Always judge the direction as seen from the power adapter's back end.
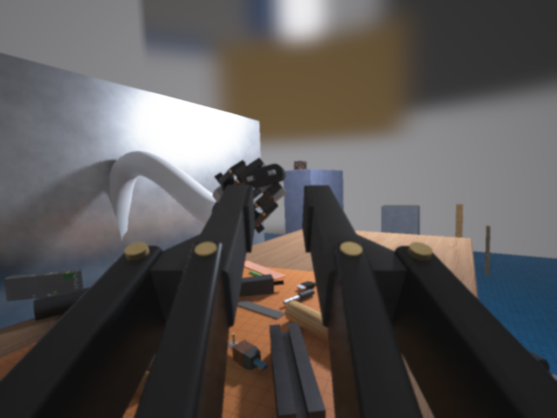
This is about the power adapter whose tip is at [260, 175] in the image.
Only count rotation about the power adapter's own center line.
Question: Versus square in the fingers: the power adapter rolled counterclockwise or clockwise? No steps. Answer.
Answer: counterclockwise
